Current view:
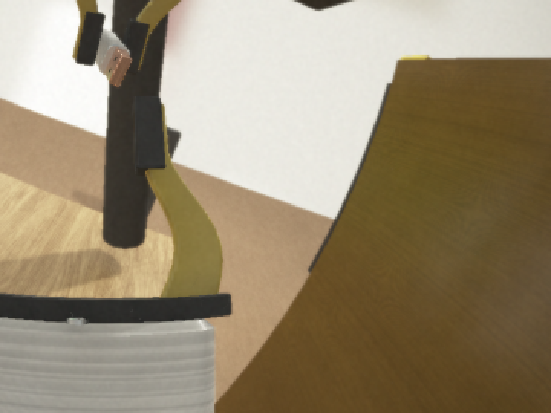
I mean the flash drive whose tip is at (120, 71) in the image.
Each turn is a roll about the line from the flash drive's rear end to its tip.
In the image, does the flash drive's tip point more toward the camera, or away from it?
Toward
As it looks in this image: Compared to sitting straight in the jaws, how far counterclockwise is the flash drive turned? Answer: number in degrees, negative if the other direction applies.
-12
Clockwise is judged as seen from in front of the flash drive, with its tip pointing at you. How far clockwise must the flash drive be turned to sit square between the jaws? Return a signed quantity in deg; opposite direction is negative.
-12
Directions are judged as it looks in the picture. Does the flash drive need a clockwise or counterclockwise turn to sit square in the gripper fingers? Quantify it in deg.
12° counterclockwise
